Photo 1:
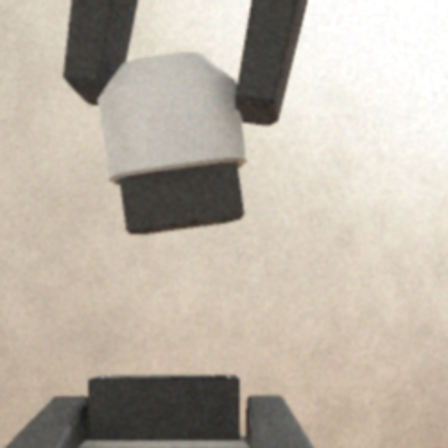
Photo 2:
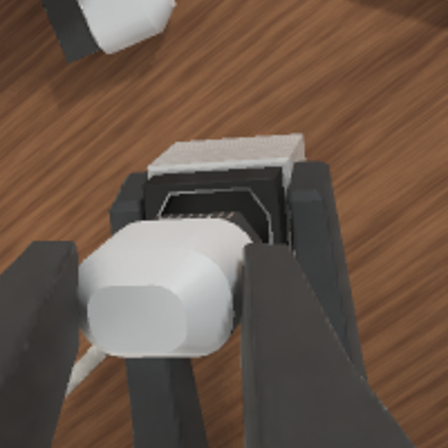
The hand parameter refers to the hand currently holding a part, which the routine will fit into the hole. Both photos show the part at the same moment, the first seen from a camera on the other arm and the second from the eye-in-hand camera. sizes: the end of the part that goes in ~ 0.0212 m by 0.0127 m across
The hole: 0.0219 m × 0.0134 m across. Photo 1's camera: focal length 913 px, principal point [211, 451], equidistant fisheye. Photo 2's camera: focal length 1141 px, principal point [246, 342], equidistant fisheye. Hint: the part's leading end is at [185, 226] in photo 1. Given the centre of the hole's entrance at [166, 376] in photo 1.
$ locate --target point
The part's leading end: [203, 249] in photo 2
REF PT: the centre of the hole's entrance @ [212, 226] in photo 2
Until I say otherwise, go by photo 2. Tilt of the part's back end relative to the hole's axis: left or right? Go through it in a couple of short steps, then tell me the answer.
Leading end at [203, 249]
30 mm back along its center line: [140, 314]
If it were straight, that would be at [166, 303]
The difference has a component of 26.2 px left
At about 6.71 px/mm, that's 26.2 / 6.71 = 3.9 mm
Its back end leans asin(3.9 / 30) = 7° that way, so its leading end points right
Answer: left
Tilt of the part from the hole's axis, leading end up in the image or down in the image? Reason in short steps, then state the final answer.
Leading end at [203, 249]
30 mm back along its center line: [140, 314]
If it were straight, that would be at [166, 303]
The difference has a component of 12.9 px down in the image
At about 6.57 px/mm, that's 12.9 / 6.57 = 2.0 mm
Its back end leans asin(2.0 / 30) = 4° that way, so its leading end points up in the image
Answer: up
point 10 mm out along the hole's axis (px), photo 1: [166, 321]
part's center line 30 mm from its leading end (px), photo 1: [164, 70]
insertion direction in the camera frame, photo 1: [0.00, 0.99, 0.11]
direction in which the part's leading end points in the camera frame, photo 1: [0.14, 0.98, 0.16]
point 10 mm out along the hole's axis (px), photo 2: [203, 239]
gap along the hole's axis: 27.6 mm
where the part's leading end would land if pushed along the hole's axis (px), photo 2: [228, 212]
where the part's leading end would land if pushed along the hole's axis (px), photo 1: [185, 375]
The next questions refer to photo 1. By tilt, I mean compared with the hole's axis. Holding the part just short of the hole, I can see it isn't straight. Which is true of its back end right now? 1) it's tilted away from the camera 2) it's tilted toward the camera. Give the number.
2
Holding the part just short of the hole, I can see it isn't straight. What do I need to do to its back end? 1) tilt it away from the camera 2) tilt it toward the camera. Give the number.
1
